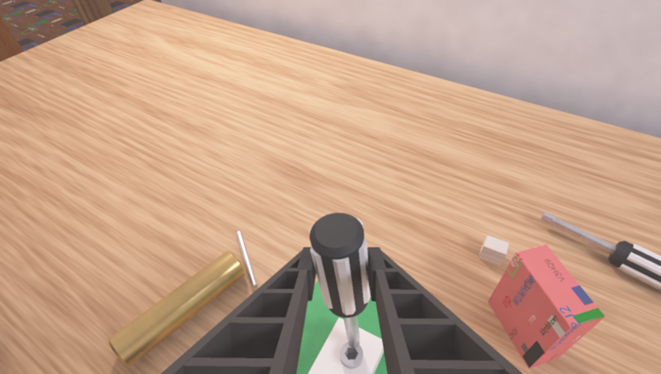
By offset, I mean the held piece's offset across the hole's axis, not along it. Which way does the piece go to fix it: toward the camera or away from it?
Toward the camera, 8 mm.
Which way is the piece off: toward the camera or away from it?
Away from the camera, 8 mm.
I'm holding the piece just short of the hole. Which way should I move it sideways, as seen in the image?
Left.
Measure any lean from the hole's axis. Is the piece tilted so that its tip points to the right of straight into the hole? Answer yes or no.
yes
